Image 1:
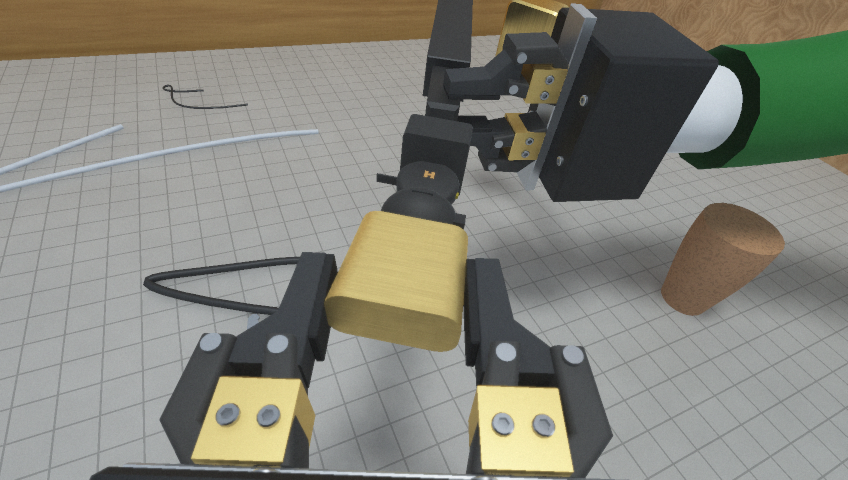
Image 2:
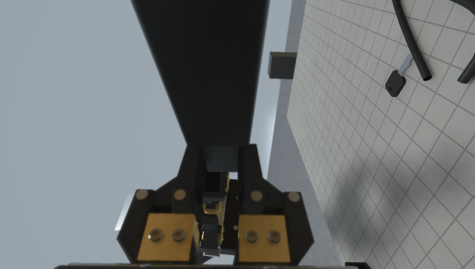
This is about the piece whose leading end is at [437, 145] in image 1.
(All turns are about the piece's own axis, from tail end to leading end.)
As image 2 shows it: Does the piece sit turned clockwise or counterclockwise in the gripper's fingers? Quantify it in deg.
counterclockwise, 5°
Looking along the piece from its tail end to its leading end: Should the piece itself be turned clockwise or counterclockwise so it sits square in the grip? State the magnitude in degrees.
counterclockwise, 5°
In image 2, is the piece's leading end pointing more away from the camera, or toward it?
toward
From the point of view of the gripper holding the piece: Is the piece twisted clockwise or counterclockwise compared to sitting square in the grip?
clockwise
